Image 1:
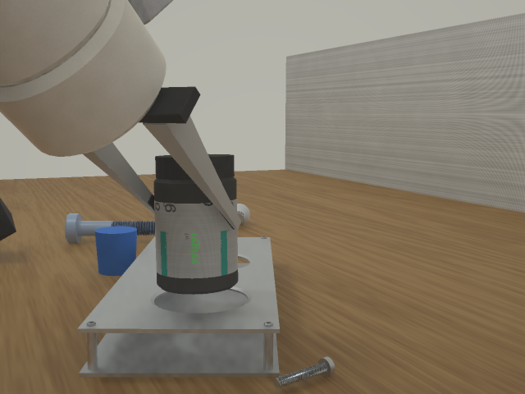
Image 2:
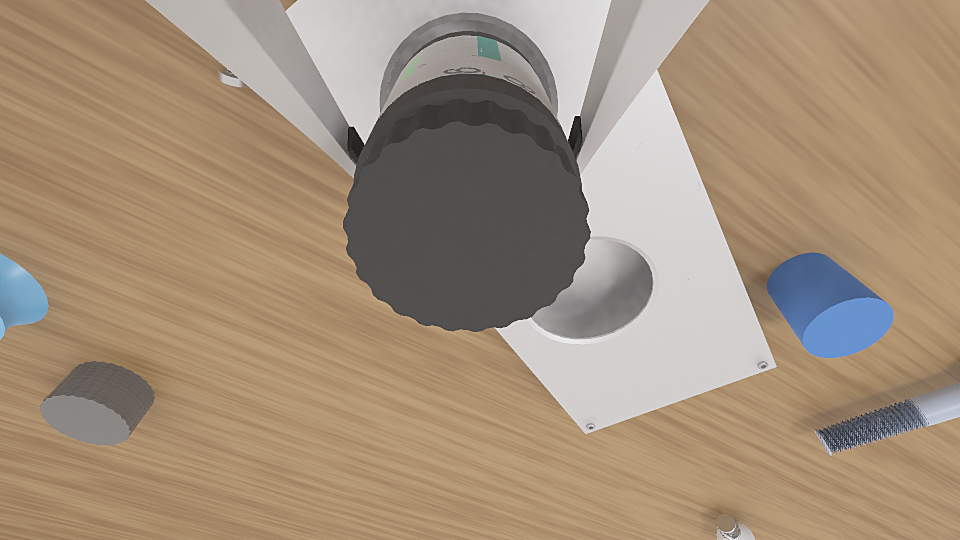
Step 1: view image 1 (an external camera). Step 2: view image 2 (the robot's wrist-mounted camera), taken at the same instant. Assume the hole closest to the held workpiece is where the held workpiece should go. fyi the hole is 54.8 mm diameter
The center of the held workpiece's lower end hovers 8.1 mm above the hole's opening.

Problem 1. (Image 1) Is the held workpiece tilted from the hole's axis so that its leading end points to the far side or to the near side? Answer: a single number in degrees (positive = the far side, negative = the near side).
-1
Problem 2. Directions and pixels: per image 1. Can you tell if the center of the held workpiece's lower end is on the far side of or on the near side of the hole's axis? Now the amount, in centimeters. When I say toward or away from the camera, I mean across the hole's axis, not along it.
Near side, 0.19 cm
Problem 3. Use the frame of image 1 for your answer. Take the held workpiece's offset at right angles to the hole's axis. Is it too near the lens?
Yes
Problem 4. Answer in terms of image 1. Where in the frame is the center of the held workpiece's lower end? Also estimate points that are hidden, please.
(197, 284)
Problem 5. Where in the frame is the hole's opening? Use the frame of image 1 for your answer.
(201, 297)
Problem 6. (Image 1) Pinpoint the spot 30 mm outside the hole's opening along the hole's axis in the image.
(201, 246)
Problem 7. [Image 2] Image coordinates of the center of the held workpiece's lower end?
(469, 113)
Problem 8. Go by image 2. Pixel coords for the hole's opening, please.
(468, 113)
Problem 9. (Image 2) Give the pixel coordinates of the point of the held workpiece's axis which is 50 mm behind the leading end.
(468, 183)
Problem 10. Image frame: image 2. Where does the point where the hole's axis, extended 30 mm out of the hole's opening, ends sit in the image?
(465, 147)
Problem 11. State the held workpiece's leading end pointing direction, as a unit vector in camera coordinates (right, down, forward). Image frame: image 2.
[-0.02, -0.59, 0.80]
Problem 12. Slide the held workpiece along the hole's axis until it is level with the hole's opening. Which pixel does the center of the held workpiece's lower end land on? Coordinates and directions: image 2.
(469, 105)
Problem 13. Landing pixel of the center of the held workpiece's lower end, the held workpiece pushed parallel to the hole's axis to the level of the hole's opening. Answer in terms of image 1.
(198, 298)
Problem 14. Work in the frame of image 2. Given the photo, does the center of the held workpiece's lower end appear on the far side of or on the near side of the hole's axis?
Near side
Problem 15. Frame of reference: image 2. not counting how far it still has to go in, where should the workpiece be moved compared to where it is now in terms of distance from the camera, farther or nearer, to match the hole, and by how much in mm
farther, 2.7 mm
